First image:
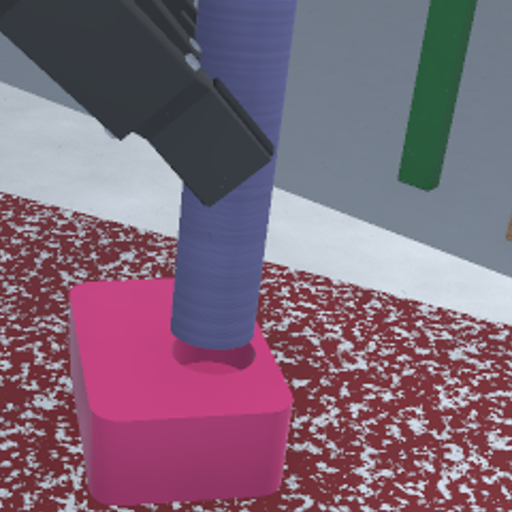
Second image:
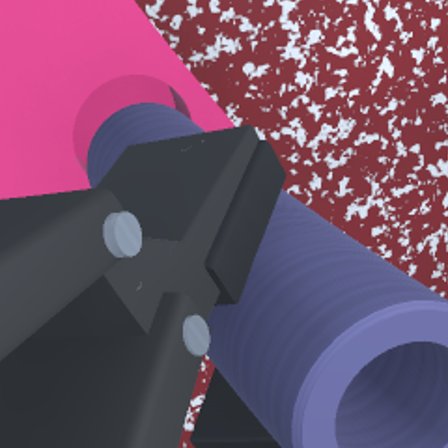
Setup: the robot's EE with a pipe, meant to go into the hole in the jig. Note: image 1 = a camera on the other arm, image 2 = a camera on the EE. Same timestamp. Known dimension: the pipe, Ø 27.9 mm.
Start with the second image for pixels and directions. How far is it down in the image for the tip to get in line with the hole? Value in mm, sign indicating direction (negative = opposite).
-3
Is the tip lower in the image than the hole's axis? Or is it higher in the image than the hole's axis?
Lower
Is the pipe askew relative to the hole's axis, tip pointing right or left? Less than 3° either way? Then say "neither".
neither
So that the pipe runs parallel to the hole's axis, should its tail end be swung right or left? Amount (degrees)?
0°
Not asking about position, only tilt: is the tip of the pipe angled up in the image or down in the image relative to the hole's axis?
Down
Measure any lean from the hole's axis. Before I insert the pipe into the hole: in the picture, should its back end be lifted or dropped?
Dropped
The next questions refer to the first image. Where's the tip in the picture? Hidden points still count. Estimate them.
[211, 330]
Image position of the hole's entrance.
[213, 351]
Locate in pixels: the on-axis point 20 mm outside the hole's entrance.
[217, 299]
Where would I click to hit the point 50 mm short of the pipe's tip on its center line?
[227, 185]
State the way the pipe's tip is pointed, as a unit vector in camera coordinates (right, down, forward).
[-0.06, 0.88, 0.47]
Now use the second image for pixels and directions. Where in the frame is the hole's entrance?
[133, 135]
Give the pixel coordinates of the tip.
[147, 164]
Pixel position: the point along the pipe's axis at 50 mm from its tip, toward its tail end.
[225, 246]
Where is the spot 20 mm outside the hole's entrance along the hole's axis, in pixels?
[158, 167]
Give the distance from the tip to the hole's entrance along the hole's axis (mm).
10 mm
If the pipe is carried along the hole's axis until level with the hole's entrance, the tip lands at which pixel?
[136, 149]
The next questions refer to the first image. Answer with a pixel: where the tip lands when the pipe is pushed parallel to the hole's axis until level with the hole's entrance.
[209, 355]
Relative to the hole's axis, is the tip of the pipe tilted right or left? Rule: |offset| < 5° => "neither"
neither
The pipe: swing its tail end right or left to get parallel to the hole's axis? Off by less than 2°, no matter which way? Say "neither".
neither
